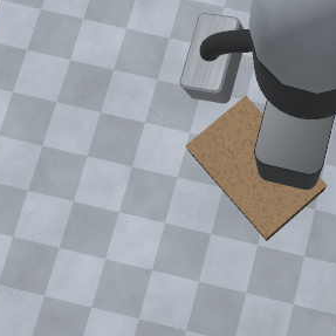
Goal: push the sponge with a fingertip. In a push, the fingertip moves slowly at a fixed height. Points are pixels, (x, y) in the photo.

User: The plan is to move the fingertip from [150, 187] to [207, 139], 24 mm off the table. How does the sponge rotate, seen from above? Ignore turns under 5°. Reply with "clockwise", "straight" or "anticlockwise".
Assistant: clockwise
